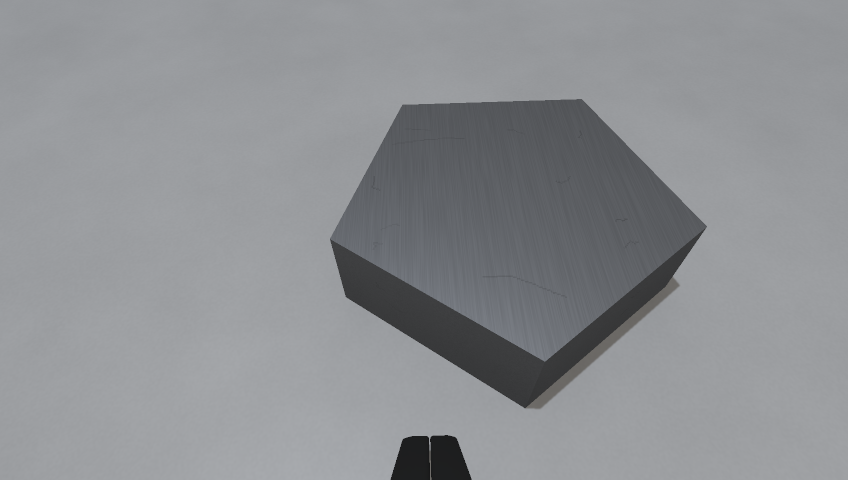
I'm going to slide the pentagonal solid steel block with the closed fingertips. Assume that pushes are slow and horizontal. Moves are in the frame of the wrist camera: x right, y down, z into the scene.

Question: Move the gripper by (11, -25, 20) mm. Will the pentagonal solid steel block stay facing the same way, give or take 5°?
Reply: Yes.

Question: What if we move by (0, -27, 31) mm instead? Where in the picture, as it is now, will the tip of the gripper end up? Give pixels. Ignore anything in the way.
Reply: (428, 290)
